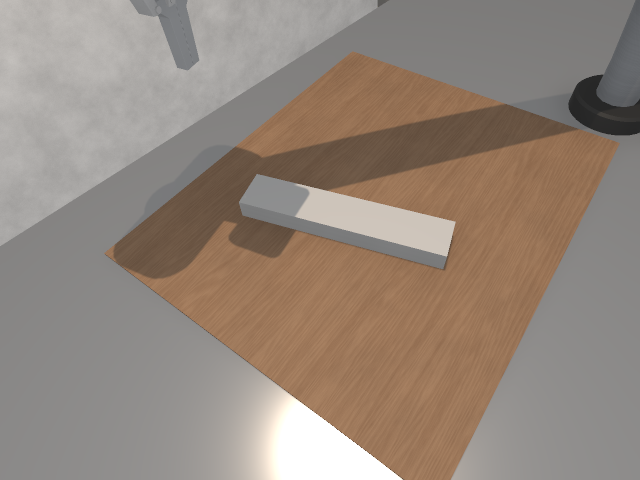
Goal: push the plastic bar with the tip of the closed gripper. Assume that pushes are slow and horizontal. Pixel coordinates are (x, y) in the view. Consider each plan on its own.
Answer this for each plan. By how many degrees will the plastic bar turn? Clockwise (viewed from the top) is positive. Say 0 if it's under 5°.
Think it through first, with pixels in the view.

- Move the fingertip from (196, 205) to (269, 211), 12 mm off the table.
Center of mass: (343, 218)
Looking along the push, its line passes 1 mm right of the center of mass.
That leaves almost no lever to turn it.
Answer: 0

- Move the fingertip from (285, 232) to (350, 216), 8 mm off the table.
Center of mass: (343, 218)
Looking along the push, its line passes 1 mm left of the center of mass.
The fingertip meets that side 55° from head-on, so it slides along it, and the force ends up left of the center of mass.
That turns it clockwise.
Answer: 9

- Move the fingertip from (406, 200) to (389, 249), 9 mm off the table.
Center of mass: (343, 218)
Looking along the push, its line passes 51 mm left of the center of mass.
Pushing on the left turns it clockwise.
Answer: 24

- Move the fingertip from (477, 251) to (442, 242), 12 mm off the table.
Center of mass: (343, 218)
The line of the push goes through the center of mass.
That leaves almost no lever to turn it.
Answer: 0
